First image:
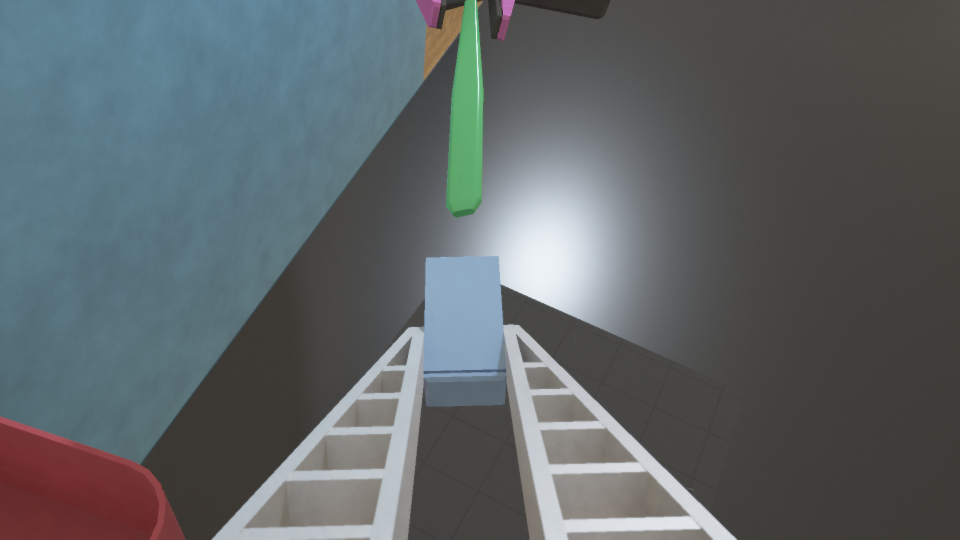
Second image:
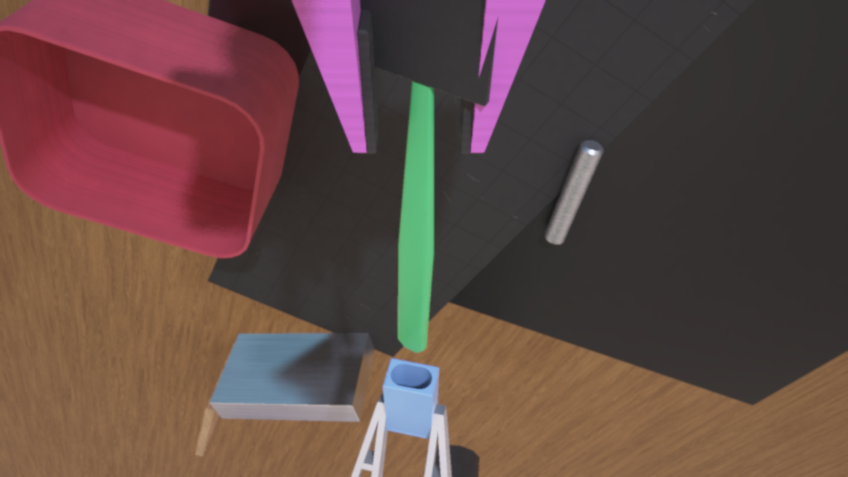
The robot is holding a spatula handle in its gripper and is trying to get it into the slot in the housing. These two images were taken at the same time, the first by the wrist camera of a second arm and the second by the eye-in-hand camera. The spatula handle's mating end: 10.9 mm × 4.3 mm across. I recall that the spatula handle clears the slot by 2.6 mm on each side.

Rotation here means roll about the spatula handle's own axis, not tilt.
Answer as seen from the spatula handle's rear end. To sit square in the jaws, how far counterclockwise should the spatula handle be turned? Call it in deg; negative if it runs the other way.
30
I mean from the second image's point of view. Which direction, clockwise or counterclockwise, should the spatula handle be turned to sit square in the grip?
counterclockwise
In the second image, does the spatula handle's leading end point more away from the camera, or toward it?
away
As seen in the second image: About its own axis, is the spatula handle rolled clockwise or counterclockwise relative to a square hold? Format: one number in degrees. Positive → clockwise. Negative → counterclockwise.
30
